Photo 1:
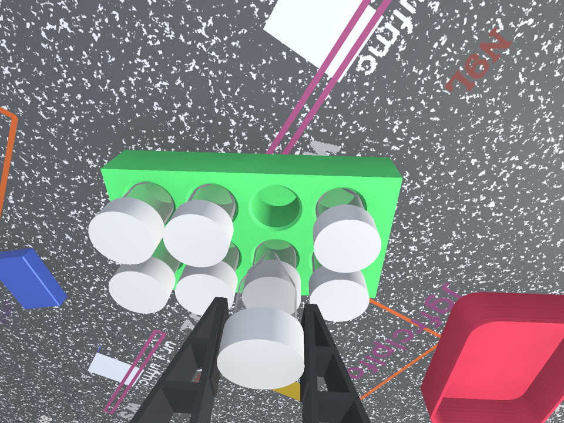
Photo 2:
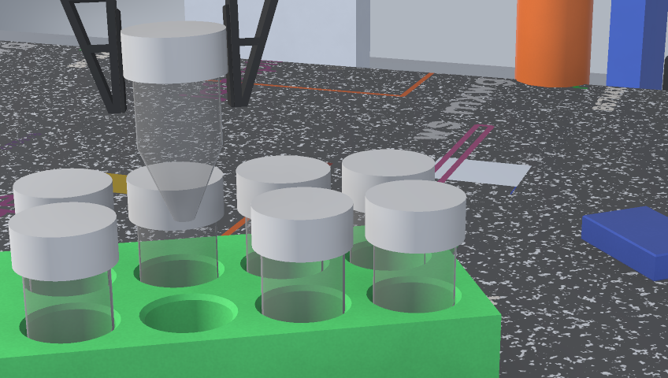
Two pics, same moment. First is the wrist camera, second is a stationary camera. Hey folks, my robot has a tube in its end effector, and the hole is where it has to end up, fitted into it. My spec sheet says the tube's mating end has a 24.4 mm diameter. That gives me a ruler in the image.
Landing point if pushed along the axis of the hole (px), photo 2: [187, 297]
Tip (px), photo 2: [184, 218]
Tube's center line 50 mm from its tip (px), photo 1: [261, 351]
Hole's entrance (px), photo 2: [188, 312]
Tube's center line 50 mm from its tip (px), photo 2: [174, 48]

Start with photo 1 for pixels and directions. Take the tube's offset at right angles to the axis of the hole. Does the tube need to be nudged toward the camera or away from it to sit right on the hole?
Toward it

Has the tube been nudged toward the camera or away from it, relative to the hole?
Away from it
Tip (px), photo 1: [270, 255]
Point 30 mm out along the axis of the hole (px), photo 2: [184, 214]

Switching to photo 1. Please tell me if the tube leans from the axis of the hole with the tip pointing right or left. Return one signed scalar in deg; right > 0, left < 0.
-1

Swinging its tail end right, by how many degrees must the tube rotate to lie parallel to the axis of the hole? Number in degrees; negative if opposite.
-1
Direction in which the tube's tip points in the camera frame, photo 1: [0.03, -0.55, 0.83]
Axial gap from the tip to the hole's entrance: 24.6 mm
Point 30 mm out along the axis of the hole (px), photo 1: [271, 243]

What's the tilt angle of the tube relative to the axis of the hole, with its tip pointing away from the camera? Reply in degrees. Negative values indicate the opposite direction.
-2

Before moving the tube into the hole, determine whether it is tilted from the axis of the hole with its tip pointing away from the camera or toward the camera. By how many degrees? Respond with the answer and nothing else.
Toward, 2°
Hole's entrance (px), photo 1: [275, 208]
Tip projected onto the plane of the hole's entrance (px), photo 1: [273, 226]

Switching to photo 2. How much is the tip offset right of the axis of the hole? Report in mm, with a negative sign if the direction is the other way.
-0.1
